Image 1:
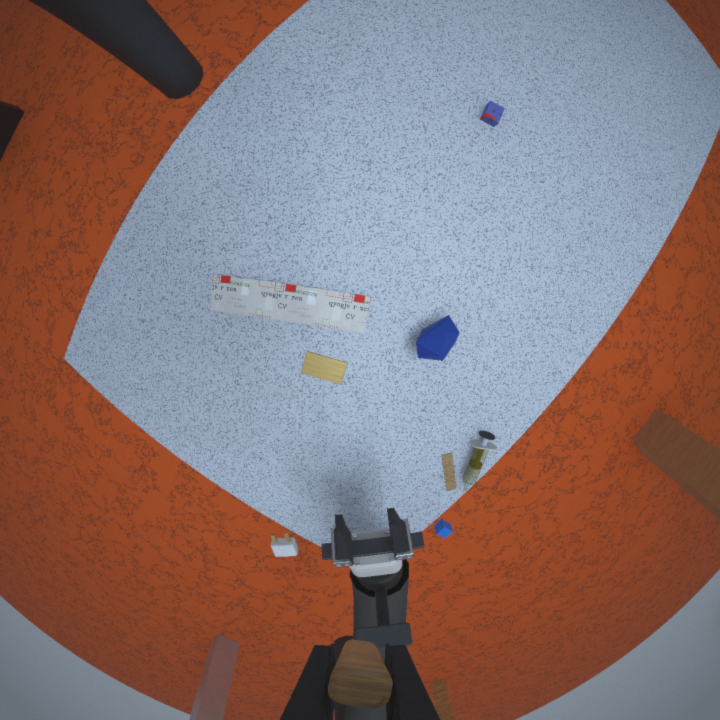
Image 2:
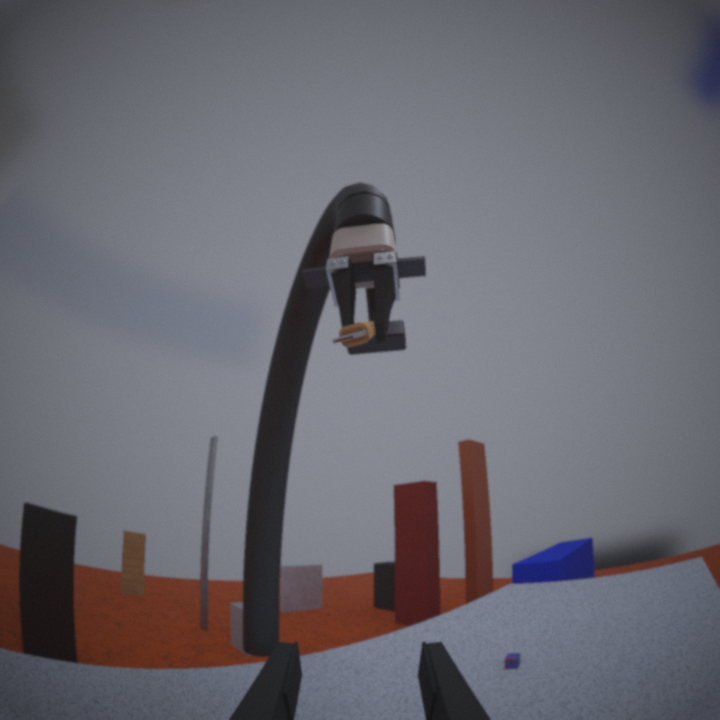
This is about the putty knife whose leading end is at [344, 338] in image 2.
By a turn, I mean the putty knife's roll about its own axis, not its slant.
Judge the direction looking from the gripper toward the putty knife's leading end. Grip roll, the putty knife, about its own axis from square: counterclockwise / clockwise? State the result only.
Clockwise

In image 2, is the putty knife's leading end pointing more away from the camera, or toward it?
Toward

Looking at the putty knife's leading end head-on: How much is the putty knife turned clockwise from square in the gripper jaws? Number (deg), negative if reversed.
-10

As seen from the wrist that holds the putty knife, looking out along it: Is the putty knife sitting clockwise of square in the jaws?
Yes
